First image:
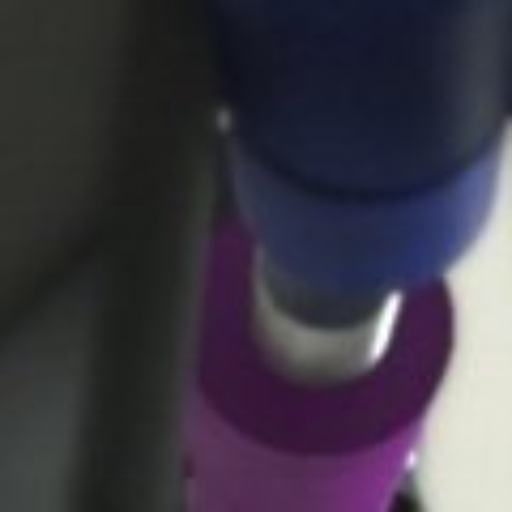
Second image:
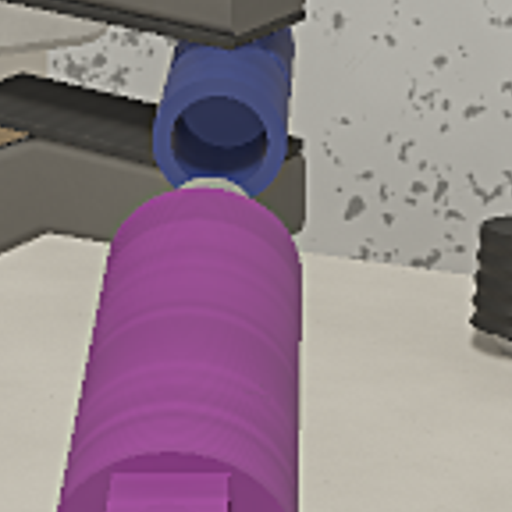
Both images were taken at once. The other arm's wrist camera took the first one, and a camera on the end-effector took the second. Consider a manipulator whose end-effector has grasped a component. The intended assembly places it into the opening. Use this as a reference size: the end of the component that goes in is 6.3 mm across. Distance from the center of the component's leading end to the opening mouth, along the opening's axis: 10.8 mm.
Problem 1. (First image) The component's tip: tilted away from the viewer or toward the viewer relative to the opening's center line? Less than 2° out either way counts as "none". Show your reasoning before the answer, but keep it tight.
Tip at (330, 263)
50 mm back along its center line: (284, 496)
If it were straight, that would be at (340, 509)
The difference has a component of 12.7 px away from the viewer
At about 14.94 px/mm, that's 12.7 / 14.94 = 0.9 mm
Its tail end leans asin(0.9 / 50) = 1° that way, so its tip points toward the viewer
So: none
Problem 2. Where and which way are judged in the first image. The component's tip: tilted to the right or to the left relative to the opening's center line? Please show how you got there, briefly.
Tip at (330, 263)
50 mm back along its center line: (284, 496)
If it were straight, that would be at (340, 509)
The difference has a component of 55.9 px to the left
At about 15.5 px/mm, that's 55.9 / 15.5 = 3.6 mm
Its tail end leans asin(3.6 / 50) = 4° that way, so its tip points to the right
So: right
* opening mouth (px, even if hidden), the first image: (367, 172)
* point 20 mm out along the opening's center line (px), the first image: (365, 329)
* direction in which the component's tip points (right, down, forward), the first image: [0.08, -0.47, -0.88]
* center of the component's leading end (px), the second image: (210, 216)
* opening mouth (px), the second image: (219, 142)
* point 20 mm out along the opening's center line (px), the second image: (200, 248)
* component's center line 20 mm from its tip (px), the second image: (195, 362)
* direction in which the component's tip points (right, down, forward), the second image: [-0.01, -0.51, 0.86]
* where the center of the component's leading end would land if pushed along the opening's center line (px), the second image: (220, 161)
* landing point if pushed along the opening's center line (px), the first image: (326, 170)
